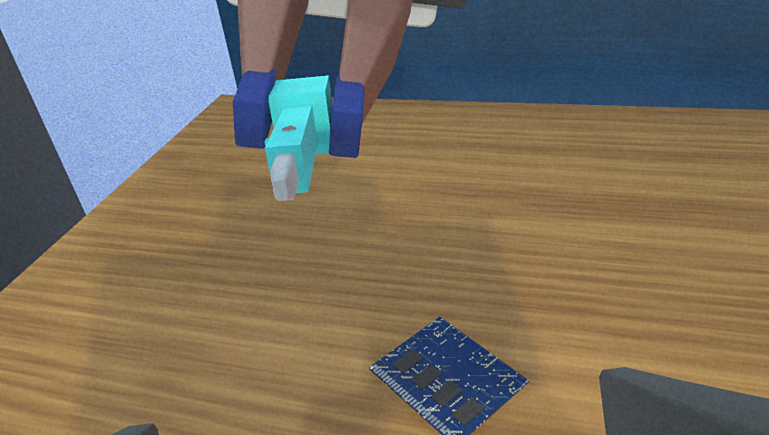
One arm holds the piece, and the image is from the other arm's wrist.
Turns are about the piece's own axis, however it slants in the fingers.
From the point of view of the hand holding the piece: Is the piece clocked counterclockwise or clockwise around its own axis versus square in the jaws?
clockwise
